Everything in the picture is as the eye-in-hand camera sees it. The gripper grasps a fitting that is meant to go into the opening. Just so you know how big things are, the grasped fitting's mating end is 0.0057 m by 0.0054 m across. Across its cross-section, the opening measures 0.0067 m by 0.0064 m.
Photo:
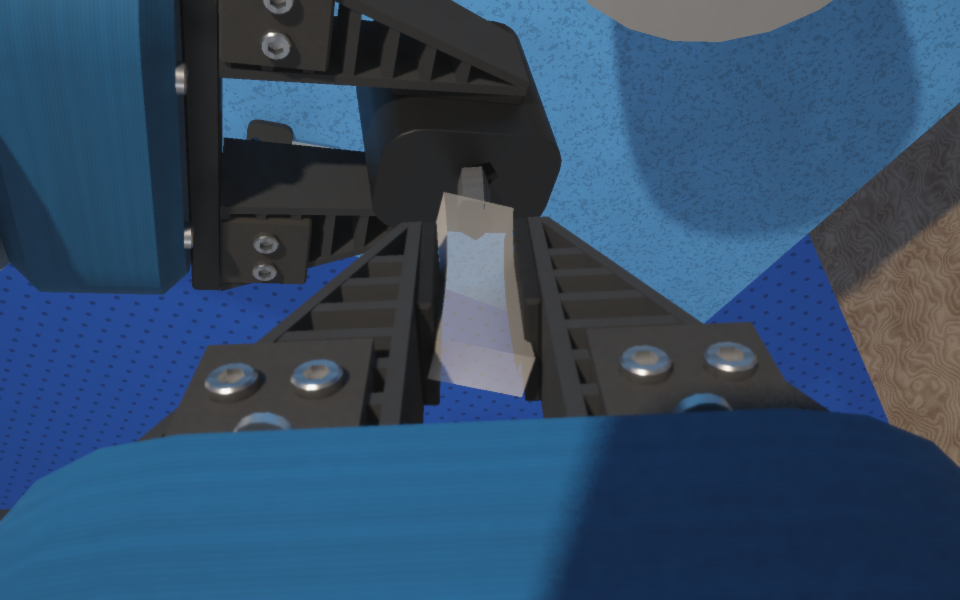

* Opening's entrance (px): (480, 176)
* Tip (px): (472, 179)
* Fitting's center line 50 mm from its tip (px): (479, 323)
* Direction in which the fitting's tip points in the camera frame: [-0.02, -0.49, 0.87]
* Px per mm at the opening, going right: 5.5
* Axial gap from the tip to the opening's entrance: 1 mm
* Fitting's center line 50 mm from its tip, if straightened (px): (533, 415)
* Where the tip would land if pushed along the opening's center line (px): (471, 175)
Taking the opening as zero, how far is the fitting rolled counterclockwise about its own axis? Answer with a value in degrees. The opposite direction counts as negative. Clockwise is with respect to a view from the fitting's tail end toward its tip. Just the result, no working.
-4
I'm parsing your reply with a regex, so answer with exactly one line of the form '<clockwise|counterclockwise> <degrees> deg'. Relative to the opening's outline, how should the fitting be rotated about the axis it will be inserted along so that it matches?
counterclockwise 4 deg
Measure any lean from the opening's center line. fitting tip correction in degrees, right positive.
-4
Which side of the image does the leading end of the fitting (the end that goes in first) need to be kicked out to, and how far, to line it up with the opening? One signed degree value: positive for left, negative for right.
4°
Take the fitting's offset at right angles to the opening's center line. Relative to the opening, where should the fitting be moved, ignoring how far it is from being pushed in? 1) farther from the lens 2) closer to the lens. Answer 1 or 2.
1
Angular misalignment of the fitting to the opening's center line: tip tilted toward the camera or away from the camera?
Away
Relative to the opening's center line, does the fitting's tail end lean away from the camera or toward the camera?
Toward
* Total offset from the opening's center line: 2 mm
